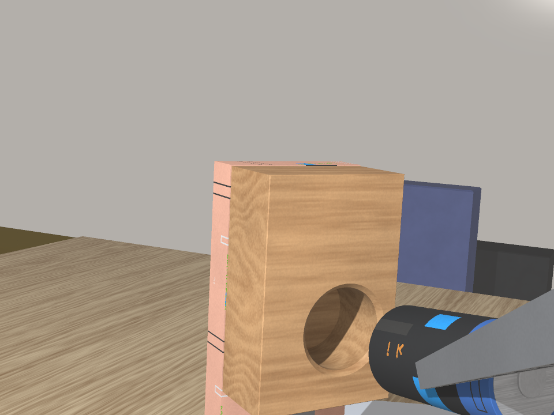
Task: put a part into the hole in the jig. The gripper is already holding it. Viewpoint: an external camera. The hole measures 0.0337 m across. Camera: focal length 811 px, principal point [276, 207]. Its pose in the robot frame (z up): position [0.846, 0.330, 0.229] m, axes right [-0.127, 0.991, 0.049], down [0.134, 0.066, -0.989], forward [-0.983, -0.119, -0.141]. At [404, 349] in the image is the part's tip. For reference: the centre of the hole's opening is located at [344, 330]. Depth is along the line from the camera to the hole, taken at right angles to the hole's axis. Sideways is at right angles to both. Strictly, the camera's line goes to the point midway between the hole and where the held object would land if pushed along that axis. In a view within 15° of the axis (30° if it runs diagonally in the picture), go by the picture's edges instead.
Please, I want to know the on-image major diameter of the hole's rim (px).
86 px
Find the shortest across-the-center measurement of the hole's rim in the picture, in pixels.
68 px
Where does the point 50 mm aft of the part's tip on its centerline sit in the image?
[503, 372]
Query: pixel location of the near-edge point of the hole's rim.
[313, 314]
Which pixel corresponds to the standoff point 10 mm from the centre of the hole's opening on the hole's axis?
[359, 337]
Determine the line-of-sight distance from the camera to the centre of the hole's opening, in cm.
32.3 cm
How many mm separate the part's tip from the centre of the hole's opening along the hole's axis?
26.9 mm
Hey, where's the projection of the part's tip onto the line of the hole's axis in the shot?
[385, 351]
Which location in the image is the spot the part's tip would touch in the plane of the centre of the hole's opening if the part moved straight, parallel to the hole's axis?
[362, 329]
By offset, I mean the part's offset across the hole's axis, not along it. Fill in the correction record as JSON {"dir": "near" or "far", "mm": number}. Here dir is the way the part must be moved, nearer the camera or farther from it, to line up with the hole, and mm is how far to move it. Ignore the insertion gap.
{"dir": "near", "mm": 7.9}
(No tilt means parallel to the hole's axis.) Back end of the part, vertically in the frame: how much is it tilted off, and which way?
8.3°, up
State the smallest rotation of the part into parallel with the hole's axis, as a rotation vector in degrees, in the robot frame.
[-5, 7, 0]
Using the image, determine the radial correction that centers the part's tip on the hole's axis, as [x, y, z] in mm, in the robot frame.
[5.1, -7.0, 0.5]
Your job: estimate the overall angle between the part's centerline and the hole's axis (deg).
9.2 deg
